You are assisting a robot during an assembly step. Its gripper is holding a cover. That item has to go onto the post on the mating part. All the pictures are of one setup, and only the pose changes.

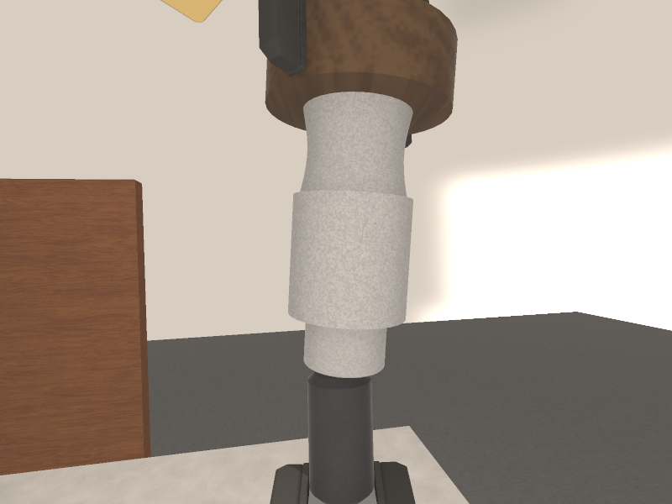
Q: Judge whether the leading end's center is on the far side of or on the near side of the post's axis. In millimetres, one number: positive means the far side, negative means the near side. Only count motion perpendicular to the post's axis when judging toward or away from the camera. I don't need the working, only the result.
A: -1.1

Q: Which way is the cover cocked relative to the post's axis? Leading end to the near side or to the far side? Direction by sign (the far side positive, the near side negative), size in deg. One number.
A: +5.8

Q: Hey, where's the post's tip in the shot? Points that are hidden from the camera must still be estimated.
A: (339, 371)

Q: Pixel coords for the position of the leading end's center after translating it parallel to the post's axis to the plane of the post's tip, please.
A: (344, 372)

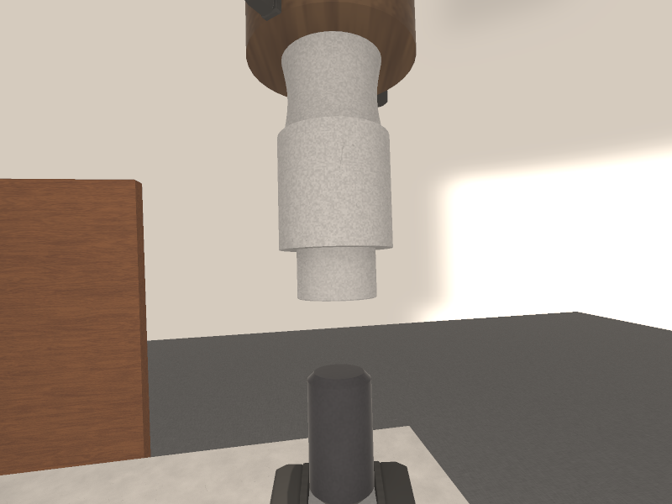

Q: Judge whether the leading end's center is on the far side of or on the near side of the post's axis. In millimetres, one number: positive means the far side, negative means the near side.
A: 0.0

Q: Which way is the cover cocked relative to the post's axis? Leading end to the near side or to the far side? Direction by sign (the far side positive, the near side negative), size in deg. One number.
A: 0.0

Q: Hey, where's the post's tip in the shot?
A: (339, 371)

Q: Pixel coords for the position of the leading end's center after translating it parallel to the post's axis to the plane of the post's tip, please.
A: (339, 371)

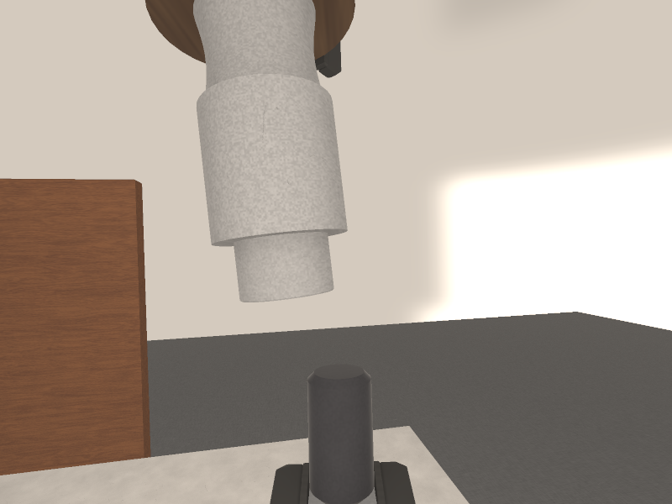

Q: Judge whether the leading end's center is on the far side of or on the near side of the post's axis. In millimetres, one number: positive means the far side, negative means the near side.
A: -14.7

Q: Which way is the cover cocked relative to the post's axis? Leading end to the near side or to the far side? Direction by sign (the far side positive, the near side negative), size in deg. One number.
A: +1.0

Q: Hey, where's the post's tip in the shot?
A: (339, 371)

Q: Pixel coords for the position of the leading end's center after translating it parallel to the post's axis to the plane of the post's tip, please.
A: (289, 391)

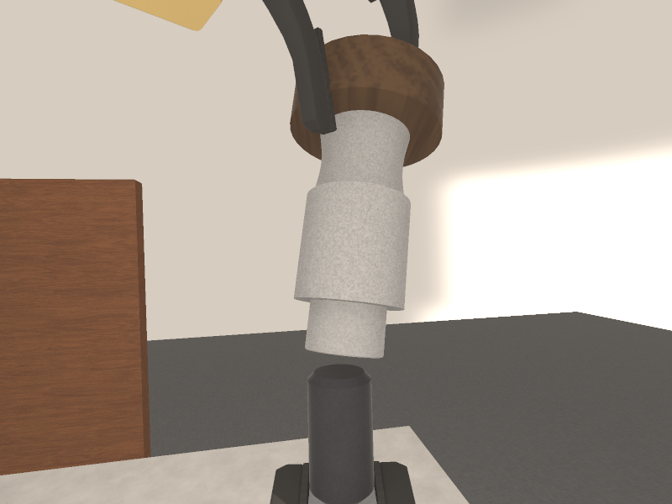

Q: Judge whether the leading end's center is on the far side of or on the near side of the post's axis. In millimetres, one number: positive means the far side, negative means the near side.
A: +1.0

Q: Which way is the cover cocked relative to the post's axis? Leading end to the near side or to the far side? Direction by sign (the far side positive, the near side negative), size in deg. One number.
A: -9.6

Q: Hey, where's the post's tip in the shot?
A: (339, 371)

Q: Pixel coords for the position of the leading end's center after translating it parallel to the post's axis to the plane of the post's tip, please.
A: (344, 369)
